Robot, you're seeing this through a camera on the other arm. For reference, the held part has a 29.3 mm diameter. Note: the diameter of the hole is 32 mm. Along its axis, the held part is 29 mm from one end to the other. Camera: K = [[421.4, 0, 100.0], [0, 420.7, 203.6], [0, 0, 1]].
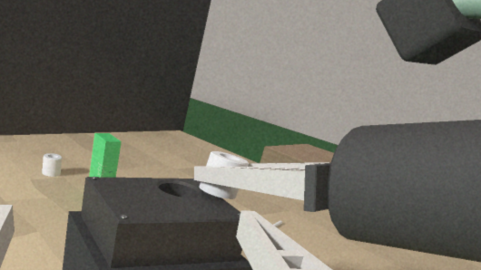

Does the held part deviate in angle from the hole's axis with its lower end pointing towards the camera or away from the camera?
towards
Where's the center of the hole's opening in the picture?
[178, 188]
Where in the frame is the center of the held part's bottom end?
[217, 191]
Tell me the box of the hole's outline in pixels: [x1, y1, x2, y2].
[158, 180, 199, 196]
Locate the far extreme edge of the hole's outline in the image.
[181, 182]
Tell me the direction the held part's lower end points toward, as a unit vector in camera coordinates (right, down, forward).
[-0.23, 0.91, 0.34]
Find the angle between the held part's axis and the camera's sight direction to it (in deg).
76°
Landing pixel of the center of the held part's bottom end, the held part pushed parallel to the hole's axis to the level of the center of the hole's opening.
[216, 194]
